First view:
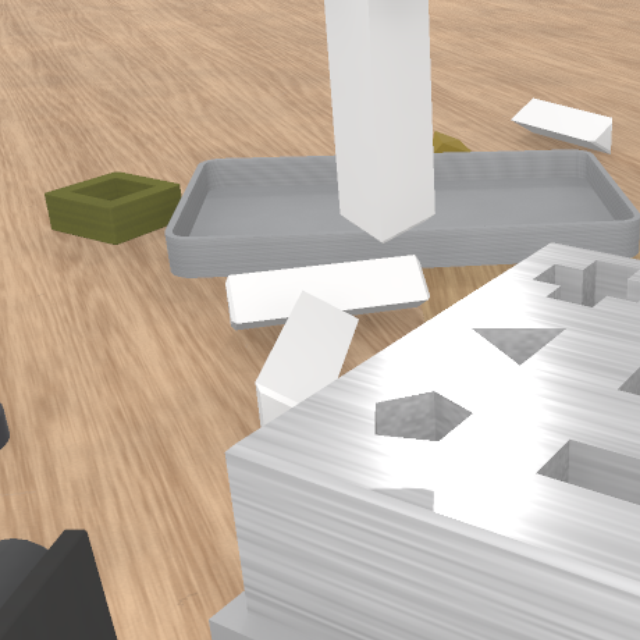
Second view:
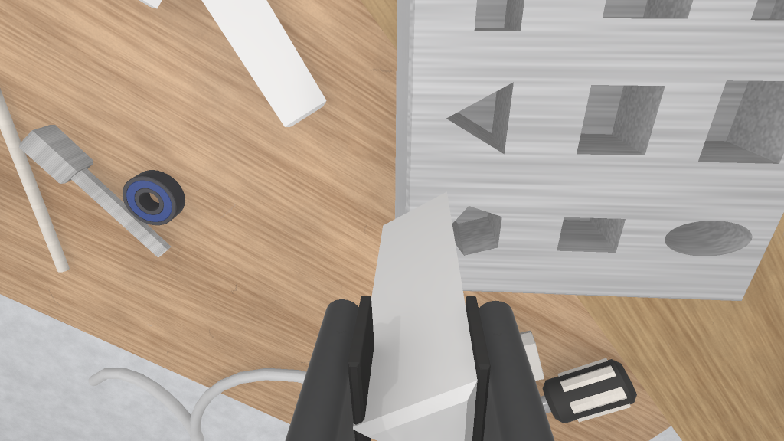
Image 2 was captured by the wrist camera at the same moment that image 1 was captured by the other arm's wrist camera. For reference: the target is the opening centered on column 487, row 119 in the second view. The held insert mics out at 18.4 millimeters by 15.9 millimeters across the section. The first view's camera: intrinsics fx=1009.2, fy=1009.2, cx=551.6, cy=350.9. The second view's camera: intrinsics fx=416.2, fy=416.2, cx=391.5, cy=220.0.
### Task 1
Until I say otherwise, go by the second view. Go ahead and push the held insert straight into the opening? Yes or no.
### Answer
No. Move the held insert 23.3 mm right and 14.0 mm closer to the camera. Then push it straight in.
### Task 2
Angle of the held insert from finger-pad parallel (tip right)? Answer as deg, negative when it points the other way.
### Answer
0.0
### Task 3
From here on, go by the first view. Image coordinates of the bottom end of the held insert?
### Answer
(386, 228)
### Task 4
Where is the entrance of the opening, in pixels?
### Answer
(519, 340)
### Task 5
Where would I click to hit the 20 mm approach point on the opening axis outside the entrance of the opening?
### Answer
(519, 251)
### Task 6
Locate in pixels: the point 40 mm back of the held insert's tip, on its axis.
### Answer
(374, 10)
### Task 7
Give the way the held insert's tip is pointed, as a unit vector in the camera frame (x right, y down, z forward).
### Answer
[-0.02, 0.90, 0.44]
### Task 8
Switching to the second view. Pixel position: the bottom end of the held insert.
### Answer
(424, 223)
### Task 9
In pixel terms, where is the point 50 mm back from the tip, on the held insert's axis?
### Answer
(429, 376)
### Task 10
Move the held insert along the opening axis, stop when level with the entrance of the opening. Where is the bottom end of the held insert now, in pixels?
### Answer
(423, 183)
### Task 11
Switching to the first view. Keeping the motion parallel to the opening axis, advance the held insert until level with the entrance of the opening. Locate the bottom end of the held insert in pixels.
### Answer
(393, 358)
